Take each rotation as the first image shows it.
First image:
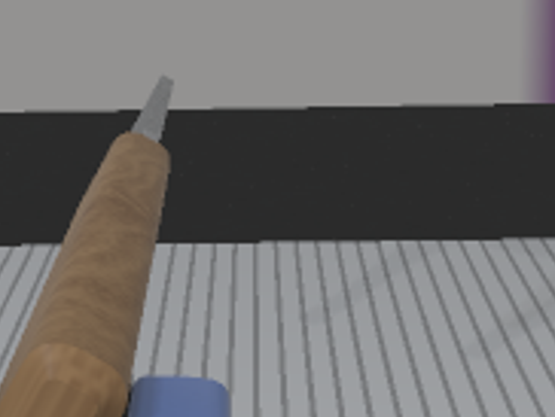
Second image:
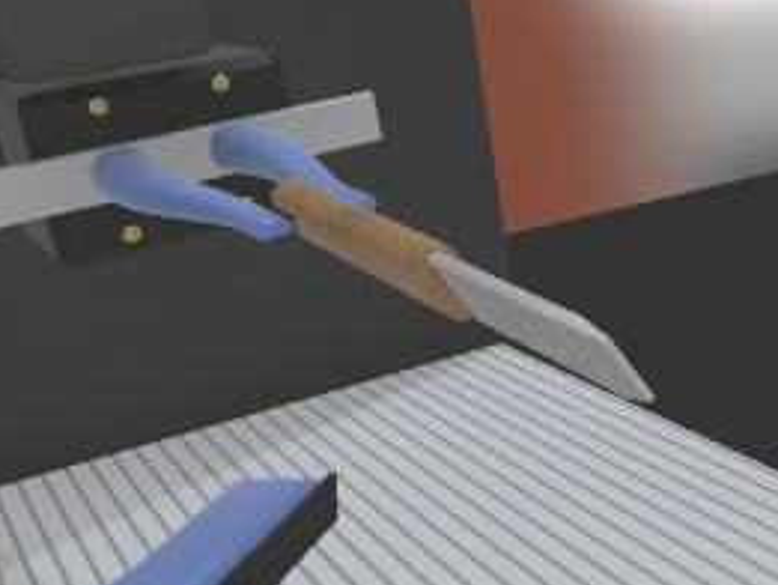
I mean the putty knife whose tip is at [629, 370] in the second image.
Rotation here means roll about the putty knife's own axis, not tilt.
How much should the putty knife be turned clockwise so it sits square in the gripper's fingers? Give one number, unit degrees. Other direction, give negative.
-27
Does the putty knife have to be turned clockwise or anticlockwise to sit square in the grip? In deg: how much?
Anticlockwise, 27°
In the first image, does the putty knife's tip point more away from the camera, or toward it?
Away
